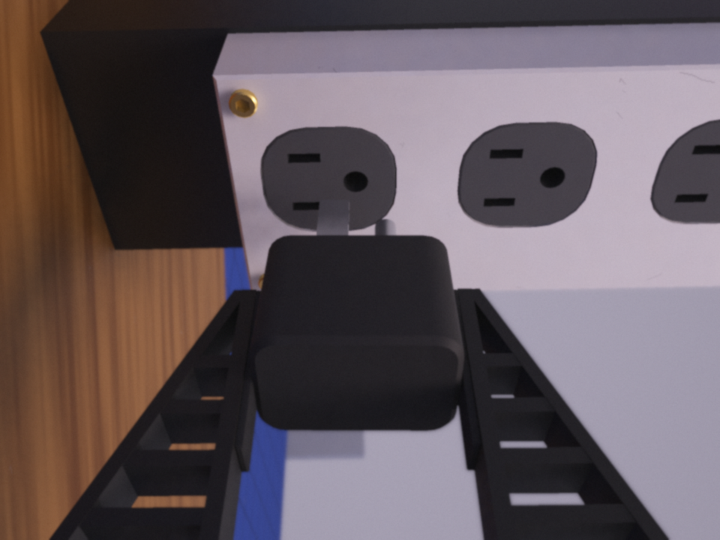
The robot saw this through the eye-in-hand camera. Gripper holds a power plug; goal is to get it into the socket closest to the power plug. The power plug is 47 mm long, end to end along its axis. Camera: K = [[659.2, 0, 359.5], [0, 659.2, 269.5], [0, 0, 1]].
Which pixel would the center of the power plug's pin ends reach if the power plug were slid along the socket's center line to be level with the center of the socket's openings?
[358, 206]
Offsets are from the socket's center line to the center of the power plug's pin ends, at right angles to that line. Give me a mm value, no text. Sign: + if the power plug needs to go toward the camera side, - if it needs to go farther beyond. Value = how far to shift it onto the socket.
6.4
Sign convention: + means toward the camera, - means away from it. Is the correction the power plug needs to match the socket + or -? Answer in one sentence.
The correction is +.
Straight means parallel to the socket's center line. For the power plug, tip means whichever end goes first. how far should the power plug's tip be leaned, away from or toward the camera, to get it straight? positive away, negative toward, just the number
-3°
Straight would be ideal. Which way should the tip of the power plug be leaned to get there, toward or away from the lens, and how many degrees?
Toward the lens, 3°
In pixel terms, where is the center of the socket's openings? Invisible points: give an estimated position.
[329, 182]
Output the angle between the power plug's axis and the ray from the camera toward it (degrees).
35°
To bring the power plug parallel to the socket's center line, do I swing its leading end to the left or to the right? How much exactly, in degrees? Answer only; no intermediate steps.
Left, 1°
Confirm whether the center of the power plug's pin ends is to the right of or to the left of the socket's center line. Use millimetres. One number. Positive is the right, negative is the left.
6.7
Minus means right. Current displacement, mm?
-6.7 mm
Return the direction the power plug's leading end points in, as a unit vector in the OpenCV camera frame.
[0.01, -0.62, 0.78]
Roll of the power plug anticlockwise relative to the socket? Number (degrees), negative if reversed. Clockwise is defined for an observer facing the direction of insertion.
-1
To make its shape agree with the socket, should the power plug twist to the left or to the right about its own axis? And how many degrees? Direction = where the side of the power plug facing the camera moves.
Left, 1°
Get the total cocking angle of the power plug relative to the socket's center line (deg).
3°
